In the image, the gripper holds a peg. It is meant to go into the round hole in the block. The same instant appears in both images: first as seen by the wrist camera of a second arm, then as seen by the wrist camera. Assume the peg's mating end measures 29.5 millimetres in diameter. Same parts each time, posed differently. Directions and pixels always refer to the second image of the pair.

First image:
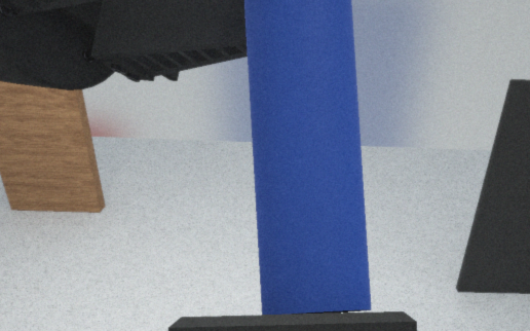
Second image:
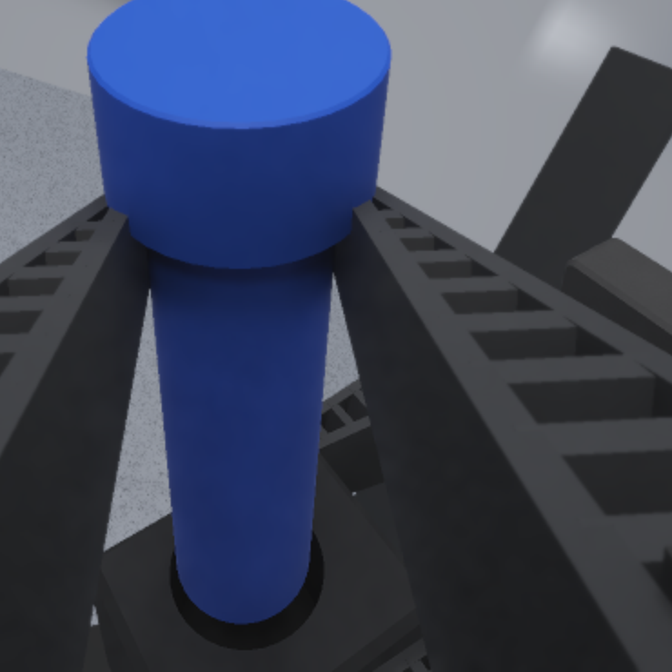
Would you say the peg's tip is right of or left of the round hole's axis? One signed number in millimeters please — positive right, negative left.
-0.8

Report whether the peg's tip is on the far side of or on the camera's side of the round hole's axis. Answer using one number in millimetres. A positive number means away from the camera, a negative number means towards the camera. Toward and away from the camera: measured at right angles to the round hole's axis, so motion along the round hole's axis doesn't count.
2.7

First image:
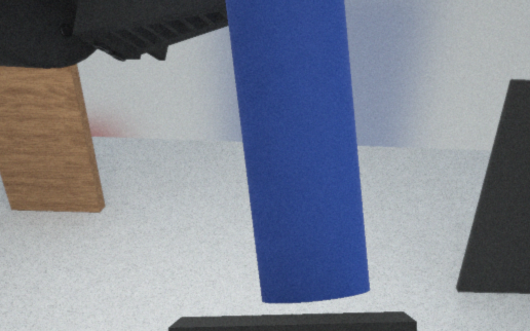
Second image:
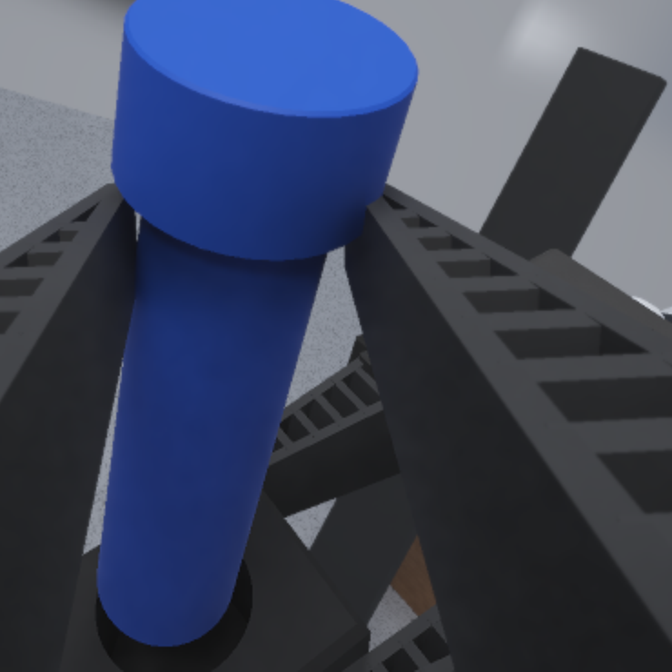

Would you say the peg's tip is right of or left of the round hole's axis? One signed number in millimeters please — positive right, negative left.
-1.0

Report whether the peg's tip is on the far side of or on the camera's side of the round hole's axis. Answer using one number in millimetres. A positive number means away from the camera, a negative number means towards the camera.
2.5

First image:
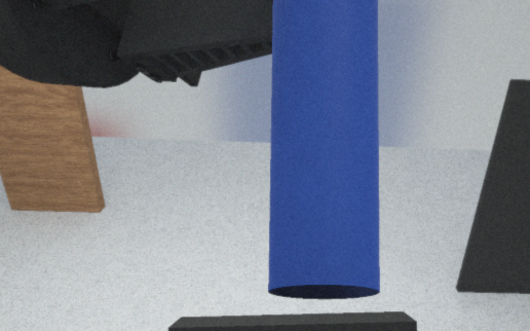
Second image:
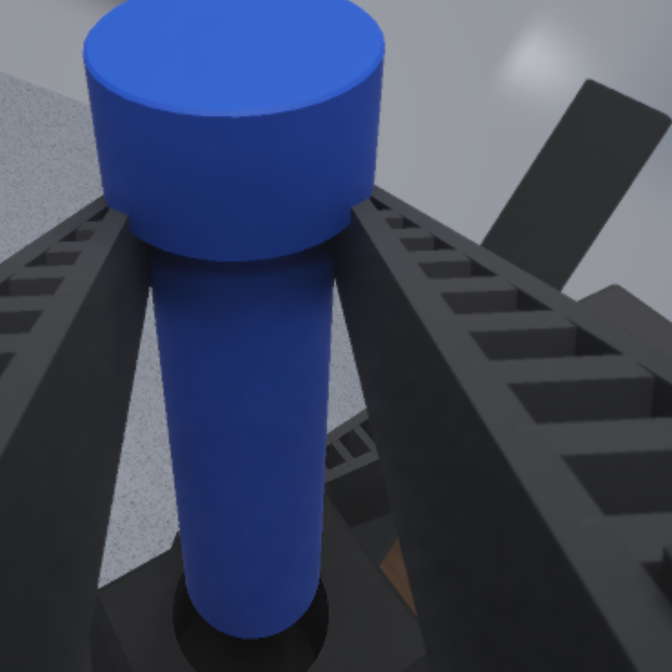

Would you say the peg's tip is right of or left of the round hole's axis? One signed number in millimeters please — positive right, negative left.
-0.6

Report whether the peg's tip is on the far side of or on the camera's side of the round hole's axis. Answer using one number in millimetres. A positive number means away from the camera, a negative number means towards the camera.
5.5

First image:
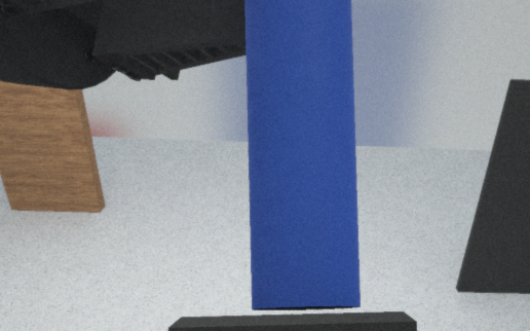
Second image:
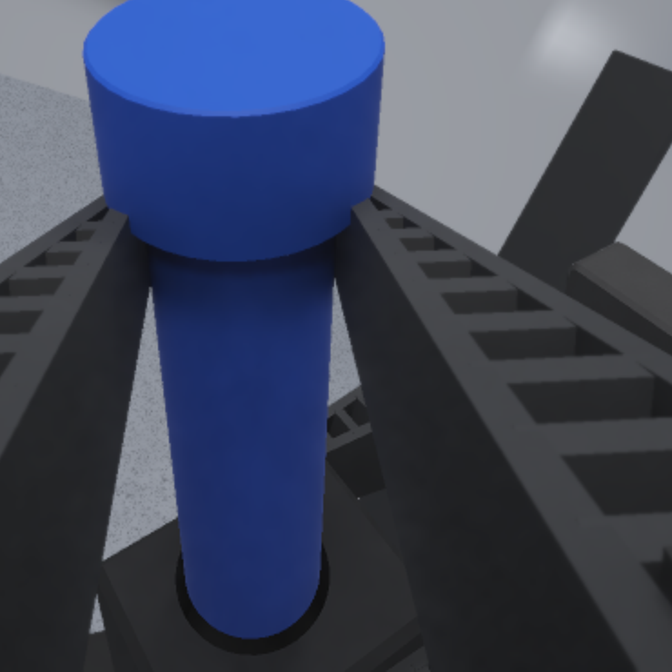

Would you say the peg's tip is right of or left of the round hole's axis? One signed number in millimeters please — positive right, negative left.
0.0

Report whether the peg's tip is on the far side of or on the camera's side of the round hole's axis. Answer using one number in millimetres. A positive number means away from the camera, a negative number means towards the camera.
0.0

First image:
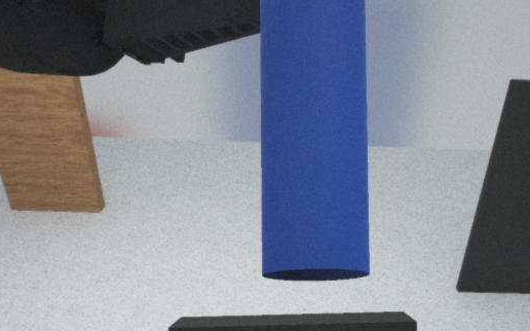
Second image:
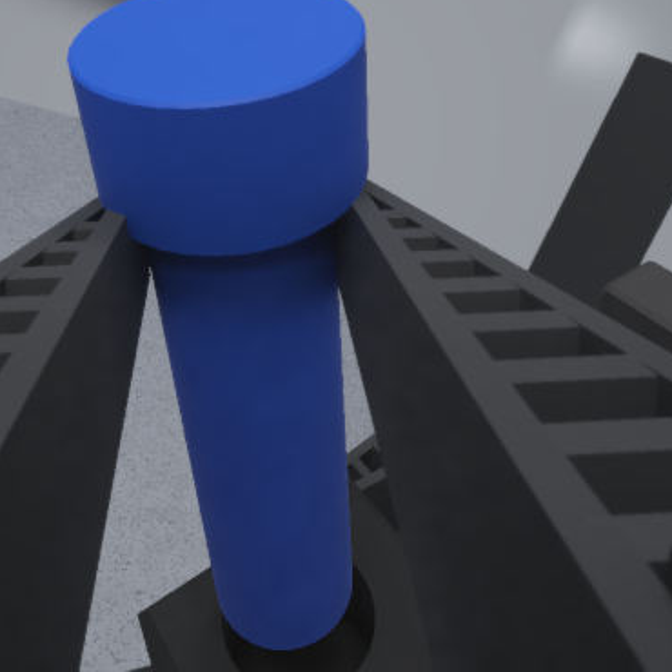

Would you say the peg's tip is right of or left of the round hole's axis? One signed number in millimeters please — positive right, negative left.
-2.3

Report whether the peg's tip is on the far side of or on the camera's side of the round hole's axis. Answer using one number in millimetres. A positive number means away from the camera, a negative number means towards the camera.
2.0
